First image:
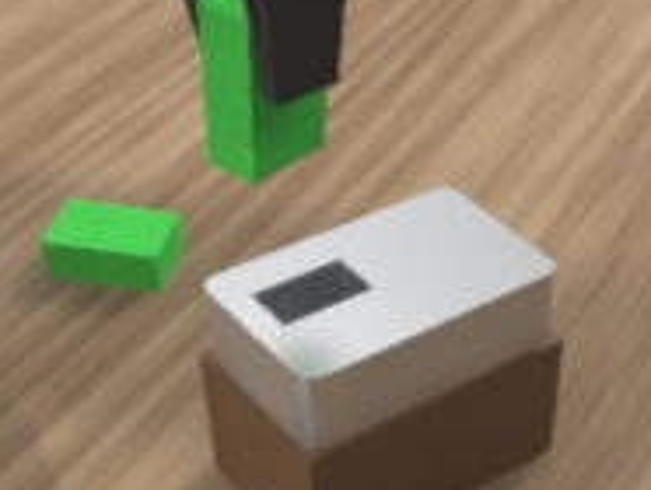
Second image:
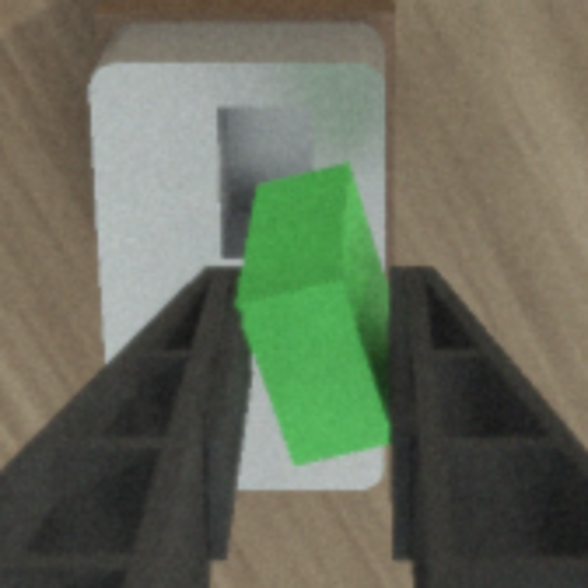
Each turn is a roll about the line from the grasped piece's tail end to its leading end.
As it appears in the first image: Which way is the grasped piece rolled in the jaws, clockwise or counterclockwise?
counterclockwise

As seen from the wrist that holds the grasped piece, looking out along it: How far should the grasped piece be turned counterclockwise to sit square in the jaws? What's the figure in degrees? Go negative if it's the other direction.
-16

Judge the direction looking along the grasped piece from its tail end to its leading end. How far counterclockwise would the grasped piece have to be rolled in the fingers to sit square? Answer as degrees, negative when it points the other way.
-16

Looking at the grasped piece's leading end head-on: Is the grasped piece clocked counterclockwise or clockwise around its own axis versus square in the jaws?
clockwise
